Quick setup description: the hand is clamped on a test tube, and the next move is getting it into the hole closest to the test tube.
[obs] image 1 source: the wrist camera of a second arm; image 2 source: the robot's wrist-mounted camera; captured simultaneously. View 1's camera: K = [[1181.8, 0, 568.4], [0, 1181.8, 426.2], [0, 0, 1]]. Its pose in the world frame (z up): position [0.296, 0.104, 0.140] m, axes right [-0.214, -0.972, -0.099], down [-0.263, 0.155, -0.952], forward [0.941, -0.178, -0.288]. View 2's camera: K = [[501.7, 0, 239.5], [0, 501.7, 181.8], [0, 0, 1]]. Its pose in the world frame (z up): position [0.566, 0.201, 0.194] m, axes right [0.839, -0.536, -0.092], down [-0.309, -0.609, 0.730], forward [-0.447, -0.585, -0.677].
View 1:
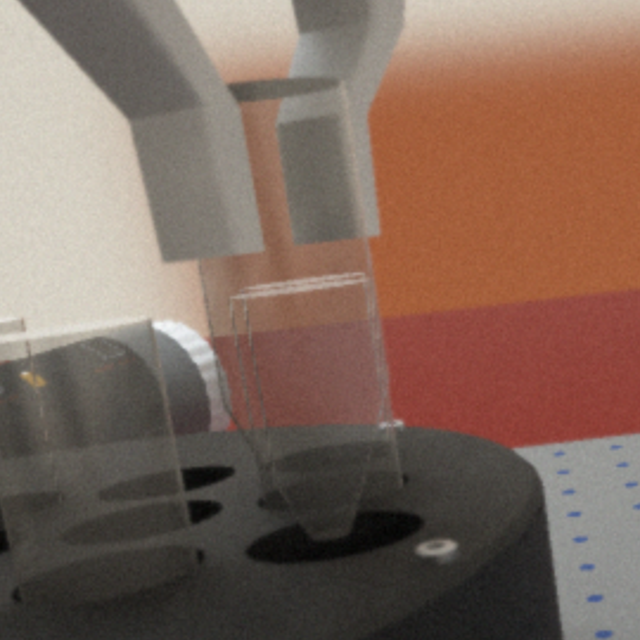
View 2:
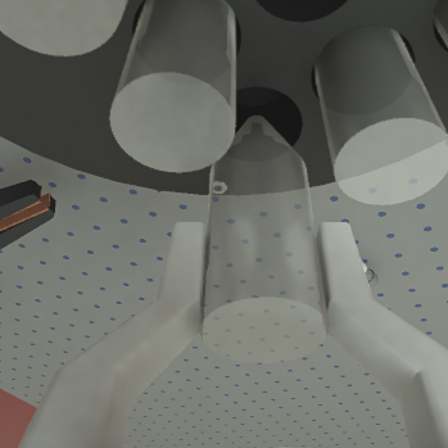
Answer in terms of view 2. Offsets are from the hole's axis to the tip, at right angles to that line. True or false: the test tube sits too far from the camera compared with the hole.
False

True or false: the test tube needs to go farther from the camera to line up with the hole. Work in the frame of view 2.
True
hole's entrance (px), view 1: x=335, y=535
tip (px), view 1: x=330, y=534
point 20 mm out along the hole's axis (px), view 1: x=318, y=426
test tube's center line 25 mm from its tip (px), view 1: x=308, y=398
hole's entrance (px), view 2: x=255, y=126
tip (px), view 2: x=256, y=124
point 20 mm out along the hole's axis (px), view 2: x=256, y=166
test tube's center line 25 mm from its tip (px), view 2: x=258, y=174
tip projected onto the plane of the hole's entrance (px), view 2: x=256, y=123
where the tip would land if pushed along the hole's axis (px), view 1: x=330, y=535

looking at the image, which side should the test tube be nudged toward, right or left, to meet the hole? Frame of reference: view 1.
right

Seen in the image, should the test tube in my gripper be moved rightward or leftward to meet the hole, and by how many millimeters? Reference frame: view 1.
Rightward, 0.9 mm
